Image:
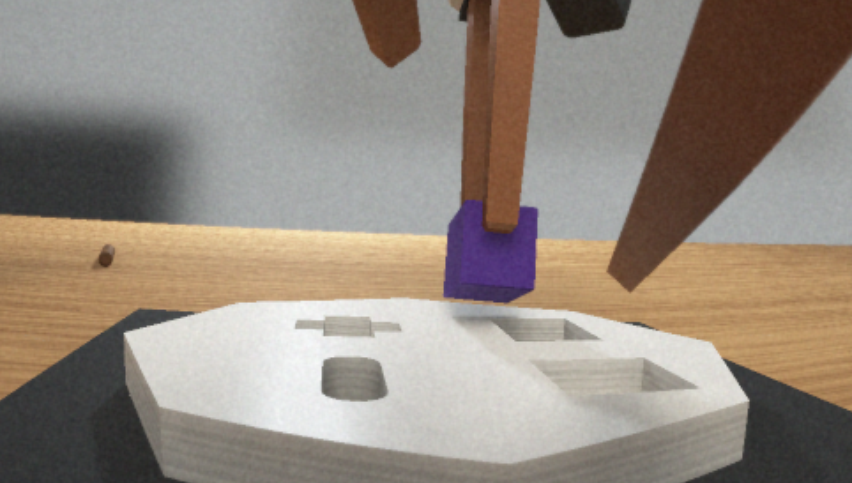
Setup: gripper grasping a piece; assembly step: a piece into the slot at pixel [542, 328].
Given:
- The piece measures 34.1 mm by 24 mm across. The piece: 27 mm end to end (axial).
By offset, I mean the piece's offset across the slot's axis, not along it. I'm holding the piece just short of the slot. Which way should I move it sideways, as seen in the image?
Right.
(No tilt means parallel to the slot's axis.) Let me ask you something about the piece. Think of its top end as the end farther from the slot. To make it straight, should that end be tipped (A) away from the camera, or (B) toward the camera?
B
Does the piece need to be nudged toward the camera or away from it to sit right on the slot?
Toward it
